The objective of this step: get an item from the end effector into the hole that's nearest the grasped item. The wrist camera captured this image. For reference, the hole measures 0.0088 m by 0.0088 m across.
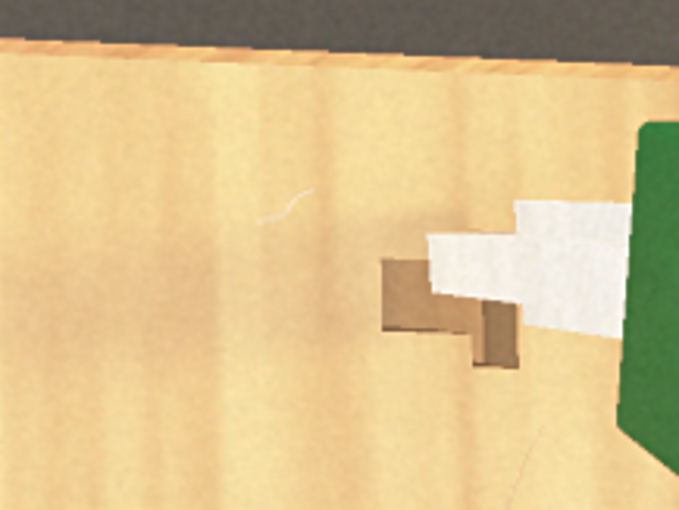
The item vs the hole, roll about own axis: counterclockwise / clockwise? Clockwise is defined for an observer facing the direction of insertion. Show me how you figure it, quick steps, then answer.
Across its tip, its midline runs from (484, 200) to (493, 324)
Matched to the hole, that would run from (487, 200) to (490, 324)
So it's rolled about 3° counterclockwise
Answer: counterclockwise
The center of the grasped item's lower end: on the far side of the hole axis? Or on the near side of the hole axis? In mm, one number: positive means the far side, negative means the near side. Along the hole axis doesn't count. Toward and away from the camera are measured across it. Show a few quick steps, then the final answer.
Tip at (488, 262), hole at (449, 297)
Gap along the axis ≈ 2.5 mm
Pushed straight in, it lands at (469, 260)
Its miss has a component of 19.0 px to the far side
Scale that way ≈ 15.46 px/mm
Offset = 19.0 / 15.46 = 1.2 mm
Answer: 1.2
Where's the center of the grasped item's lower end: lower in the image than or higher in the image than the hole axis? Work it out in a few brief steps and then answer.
Tip at (488, 262), hole at (449, 297)
Gap along the axis ≈ 2.5 mm
Pushed straight in, it lands at (469, 260)
Its miss has a component of 39.0 px toward the top of the picture
Scale that way ≈ 15.46 px/mm
Offset = 39.0 / 15.46 = 2.5 mm
Answer: higher
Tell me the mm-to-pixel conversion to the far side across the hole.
15.5
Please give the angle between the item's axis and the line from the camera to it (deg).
27
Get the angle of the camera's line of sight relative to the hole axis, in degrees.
26
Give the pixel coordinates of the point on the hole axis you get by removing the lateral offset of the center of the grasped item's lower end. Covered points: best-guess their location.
(468, 299)
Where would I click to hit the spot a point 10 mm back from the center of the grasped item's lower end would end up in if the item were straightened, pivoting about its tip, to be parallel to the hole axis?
(574, 270)
